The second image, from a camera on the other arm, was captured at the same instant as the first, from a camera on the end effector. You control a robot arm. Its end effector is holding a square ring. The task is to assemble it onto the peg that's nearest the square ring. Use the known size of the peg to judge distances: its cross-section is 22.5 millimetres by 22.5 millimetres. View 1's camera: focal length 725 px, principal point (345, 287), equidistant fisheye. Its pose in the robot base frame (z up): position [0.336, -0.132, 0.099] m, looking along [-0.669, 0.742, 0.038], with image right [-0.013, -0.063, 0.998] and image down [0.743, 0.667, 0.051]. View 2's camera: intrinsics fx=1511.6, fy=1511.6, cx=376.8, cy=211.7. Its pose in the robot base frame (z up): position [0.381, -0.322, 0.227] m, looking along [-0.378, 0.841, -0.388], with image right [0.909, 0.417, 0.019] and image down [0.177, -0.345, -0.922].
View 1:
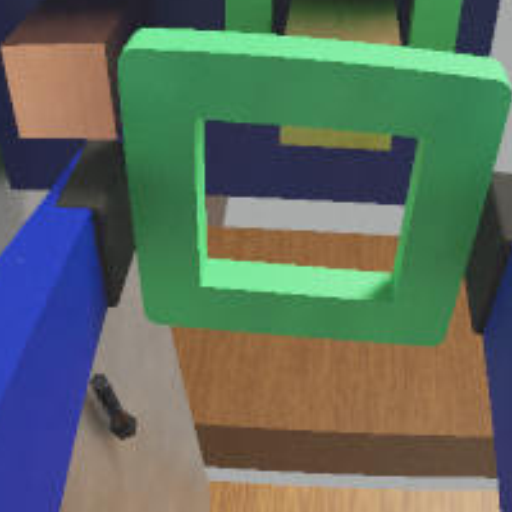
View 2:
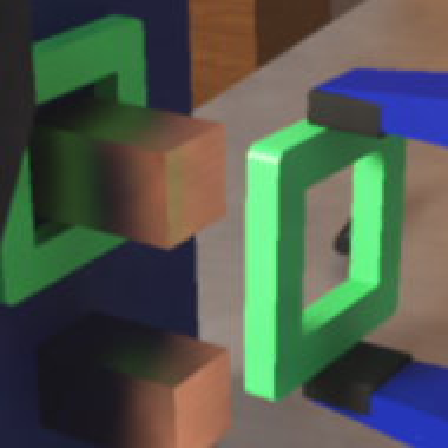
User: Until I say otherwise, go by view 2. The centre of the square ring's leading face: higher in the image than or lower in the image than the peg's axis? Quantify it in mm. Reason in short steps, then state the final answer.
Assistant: Leading end at (315, 233), peg at (197, 185)
Gap along the axis ≈ 30.4 mm
Pushed straight on, it lands at (197, 205)
Its miss has a component of 19.4 px down in the image
Scale that way ≈ 4.48 px/mm
Offset = 19.4 / 4.48 = 4.3 mm
=> Lower, 4.3 mm
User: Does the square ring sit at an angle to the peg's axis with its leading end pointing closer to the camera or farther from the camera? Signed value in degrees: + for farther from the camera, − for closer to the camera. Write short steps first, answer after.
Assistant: If it were straight, the square ring would be seen about 62° from end-on
It's seen about 62° from end-on
Its tail end leans 62 - 62 = 0°
=> 0
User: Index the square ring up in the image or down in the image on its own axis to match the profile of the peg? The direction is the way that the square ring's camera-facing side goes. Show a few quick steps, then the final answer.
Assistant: Across its leading end, its midline runs from (311, 347) to (318, 112)
Matched to the peg, that would run from (314, 346) to (316, 113)
So it's rolled about 2° up in the image
=> Down
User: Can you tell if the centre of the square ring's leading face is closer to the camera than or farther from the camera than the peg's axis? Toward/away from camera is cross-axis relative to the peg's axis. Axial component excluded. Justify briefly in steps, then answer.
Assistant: View 2: leading end at (315, 233), peg at (197, 185)
View 1: leading end at (305, 191), peg at (338, 99)
Let g be the gap along the axis, d the offset away from view 2's camera, and s the offset downward in view 2
s ≈ 4.3 mm
In view 2 it looks 26.9 mm out along the axis: 0.84 g + 0.54 d = 26.9
In view 1 it looks -4.9 mm across the axis (right is positive): -0.47 d - 0.88 s = -4.9
Solving: g = 30.5 mm, d = 2.4 mm
=> Farther
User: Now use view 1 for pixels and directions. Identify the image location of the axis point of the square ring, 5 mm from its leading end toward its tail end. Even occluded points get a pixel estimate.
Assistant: (303, 210)
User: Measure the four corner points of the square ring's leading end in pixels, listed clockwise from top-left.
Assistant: (129, 26), (507, 59), (439, 319), (153, 296)
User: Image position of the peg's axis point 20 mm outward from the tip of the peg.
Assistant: (336, 156)
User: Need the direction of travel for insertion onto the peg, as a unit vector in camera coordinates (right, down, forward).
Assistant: [0.01, -0.70, 0.71]
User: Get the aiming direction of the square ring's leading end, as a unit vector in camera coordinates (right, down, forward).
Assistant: [0.01, -0.70, 0.72]
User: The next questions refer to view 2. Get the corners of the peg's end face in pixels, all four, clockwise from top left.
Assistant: (165, 153), (224, 123), (226, 215), (169, 249)
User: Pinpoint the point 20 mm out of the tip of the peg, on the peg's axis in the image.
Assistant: (273, 203)
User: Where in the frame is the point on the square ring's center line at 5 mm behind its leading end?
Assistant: (335, 238)
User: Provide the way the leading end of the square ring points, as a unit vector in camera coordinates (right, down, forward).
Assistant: [-0.88, -0.21, 0.43]
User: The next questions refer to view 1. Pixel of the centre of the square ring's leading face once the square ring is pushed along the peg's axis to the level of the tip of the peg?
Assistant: (313, 98)
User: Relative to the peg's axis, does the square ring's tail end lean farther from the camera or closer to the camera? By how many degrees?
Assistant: 0°
